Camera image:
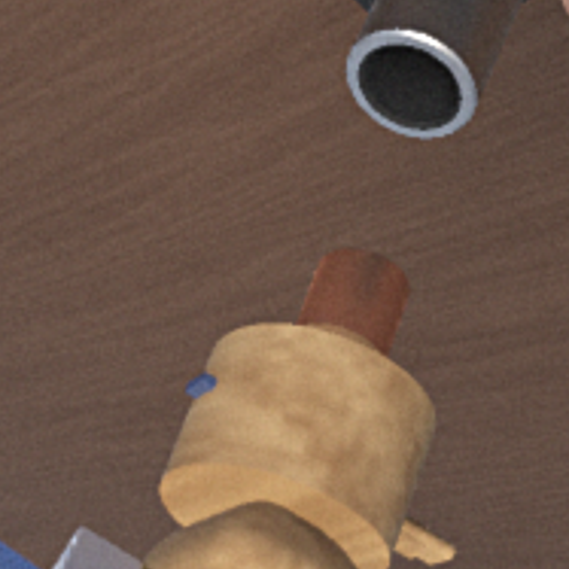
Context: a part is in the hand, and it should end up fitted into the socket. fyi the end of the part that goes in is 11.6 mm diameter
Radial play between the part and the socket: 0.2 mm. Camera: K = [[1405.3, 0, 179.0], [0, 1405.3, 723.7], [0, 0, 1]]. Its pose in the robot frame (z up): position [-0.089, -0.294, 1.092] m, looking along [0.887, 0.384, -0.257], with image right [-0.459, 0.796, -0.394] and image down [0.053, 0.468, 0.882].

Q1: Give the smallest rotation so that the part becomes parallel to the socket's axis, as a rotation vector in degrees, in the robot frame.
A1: [4, 1, 0]
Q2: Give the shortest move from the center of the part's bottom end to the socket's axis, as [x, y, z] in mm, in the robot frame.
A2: [-3.5, -6.3, 0.0]
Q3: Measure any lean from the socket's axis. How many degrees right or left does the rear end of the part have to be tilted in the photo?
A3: 4° left.
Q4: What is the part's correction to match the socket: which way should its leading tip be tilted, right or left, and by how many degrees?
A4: Right, 4 degrees
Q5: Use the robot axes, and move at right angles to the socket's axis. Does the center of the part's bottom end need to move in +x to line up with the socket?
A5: no
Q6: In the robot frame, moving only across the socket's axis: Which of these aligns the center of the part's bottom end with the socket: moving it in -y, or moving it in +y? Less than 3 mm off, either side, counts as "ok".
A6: -y
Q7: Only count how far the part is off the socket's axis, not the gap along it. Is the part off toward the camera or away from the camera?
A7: away from the camera
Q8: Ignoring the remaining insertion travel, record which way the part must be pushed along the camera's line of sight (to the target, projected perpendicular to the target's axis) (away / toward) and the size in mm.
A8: Toward, 5.6 mm
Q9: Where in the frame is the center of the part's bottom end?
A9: (364, 277)
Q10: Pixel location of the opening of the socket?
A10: (409, 88)
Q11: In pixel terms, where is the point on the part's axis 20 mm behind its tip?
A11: (312, 421)
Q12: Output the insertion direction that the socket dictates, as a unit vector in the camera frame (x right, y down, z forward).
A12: [0.39, -0.88, 0.26]
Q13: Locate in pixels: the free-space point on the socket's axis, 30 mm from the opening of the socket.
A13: (316, 289)
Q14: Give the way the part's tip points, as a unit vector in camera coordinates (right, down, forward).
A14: [0.34, -0.91, 0.24]
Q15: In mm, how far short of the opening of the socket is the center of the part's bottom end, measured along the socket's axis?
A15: 22.2 mm
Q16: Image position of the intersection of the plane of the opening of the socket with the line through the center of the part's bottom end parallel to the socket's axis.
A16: (429, 133)
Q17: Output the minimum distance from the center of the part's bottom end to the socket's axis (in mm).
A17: 7.2 mm
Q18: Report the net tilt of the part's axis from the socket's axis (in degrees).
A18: 4°
